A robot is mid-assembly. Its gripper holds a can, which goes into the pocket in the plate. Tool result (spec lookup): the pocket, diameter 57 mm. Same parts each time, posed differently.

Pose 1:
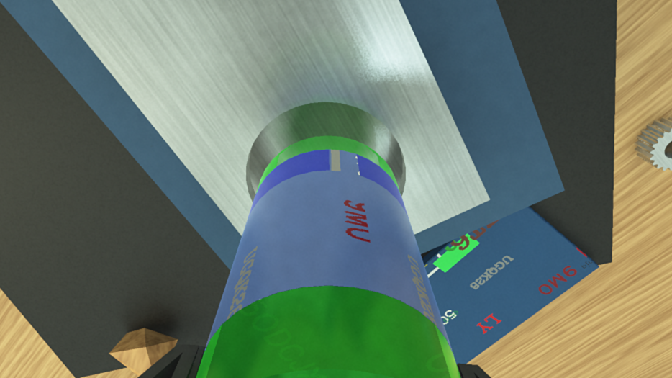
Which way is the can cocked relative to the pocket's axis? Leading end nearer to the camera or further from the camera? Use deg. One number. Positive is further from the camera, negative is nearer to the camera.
0.3

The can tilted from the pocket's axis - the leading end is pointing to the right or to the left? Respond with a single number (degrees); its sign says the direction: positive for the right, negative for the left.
0.0

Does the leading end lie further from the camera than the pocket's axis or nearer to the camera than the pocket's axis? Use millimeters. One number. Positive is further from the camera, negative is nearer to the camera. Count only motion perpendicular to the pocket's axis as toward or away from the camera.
3

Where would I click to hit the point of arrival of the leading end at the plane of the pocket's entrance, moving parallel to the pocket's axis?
x=328, y=187

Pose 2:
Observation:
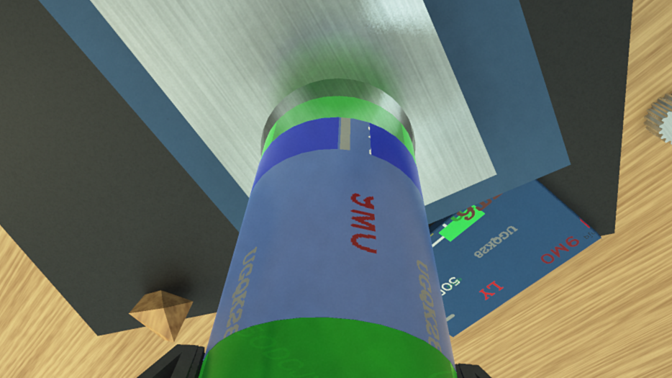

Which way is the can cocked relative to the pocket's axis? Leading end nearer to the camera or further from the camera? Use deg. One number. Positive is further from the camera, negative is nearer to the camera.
-8.3

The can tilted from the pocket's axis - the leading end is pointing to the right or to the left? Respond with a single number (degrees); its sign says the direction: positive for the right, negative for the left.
1.8

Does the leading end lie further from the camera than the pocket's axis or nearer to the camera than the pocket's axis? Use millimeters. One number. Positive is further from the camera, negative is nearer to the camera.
-8

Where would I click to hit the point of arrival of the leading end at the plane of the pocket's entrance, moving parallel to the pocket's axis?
x=338, y=134

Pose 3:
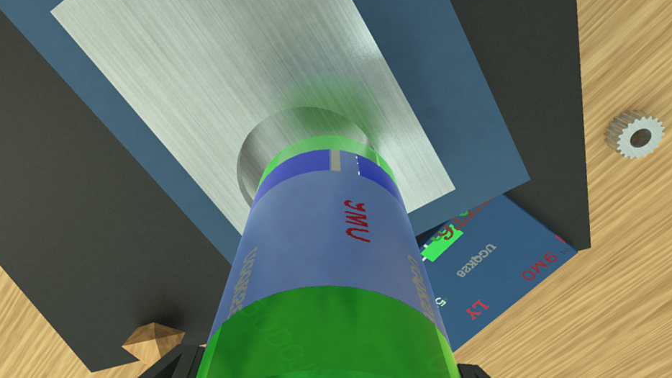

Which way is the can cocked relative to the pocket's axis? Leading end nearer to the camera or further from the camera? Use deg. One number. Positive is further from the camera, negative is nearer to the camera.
-0.1

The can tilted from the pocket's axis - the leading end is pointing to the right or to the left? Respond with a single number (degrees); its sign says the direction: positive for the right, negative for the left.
0.0

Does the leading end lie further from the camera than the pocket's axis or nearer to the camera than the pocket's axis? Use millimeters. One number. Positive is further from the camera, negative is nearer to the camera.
-4

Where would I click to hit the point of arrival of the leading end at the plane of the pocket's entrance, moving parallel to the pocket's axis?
x=328, y=166

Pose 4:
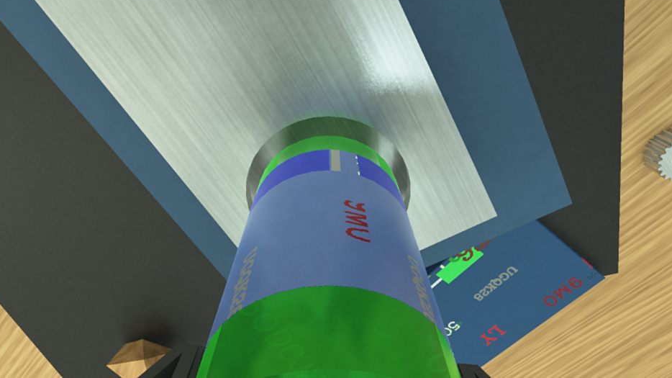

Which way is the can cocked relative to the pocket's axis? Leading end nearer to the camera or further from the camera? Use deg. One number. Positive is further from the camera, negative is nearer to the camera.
0.0

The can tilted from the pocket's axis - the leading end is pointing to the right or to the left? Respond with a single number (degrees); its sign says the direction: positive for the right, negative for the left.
0.0

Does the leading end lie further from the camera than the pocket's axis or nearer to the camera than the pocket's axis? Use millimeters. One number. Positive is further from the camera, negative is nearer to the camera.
0

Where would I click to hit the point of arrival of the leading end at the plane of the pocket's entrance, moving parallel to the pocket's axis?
x=328, y=195

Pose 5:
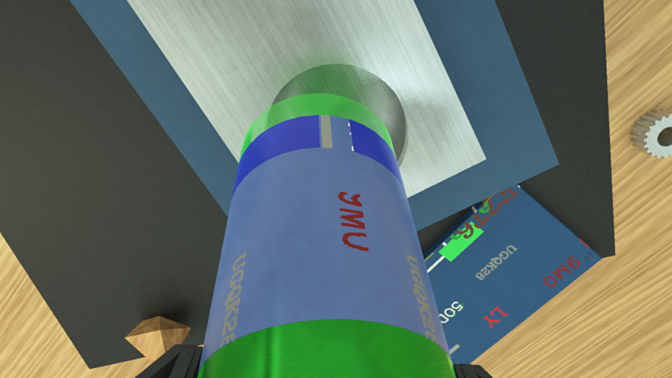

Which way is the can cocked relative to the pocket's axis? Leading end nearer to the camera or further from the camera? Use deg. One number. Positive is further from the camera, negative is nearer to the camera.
-18.5

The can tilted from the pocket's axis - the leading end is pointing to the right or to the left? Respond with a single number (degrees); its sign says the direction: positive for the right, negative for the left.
-5.9

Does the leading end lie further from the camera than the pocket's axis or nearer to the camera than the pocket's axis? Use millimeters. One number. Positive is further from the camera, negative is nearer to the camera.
-3

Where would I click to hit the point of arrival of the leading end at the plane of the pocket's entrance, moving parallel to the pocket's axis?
x=322, y=129

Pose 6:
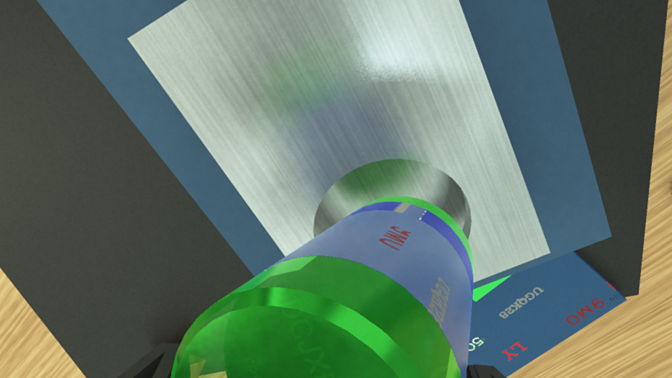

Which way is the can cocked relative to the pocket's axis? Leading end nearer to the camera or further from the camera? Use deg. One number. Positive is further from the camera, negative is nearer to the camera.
24.0

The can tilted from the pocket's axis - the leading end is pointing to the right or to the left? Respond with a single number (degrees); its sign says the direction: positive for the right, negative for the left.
14.7

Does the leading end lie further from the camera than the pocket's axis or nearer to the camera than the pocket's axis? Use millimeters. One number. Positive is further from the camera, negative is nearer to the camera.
7

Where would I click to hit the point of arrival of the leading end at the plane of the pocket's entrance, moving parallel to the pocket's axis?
x=397, y=244

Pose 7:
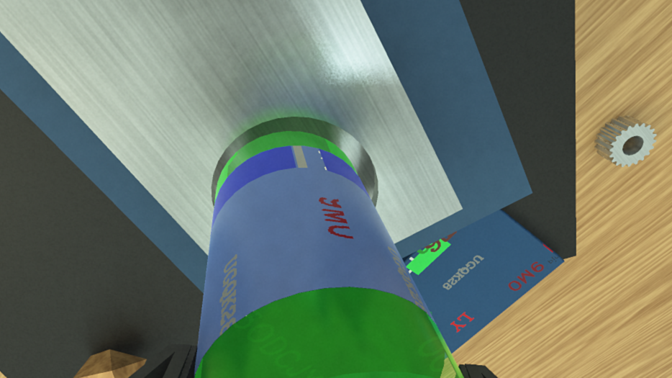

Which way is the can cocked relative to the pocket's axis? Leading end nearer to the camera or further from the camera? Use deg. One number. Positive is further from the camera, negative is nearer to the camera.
-0.8

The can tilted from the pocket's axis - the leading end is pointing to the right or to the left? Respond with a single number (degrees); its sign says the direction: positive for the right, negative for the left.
-5.2

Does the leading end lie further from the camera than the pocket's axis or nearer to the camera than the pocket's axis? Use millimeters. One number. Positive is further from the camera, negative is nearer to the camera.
-2

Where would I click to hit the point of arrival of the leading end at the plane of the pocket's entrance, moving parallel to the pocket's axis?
x=288, y=192

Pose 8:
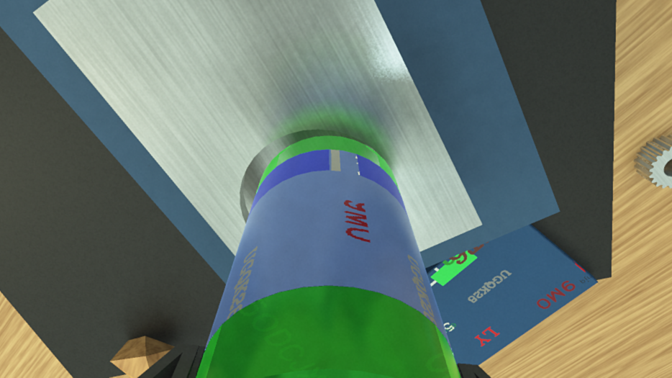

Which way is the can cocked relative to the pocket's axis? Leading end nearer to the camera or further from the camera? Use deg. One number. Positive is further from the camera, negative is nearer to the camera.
0.6

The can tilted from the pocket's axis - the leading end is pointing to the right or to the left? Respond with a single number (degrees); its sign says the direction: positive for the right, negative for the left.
-0.9

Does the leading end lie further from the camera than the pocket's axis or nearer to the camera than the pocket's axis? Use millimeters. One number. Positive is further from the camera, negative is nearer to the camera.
-6

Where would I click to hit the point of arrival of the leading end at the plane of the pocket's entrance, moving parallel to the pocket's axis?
x=328, y=190
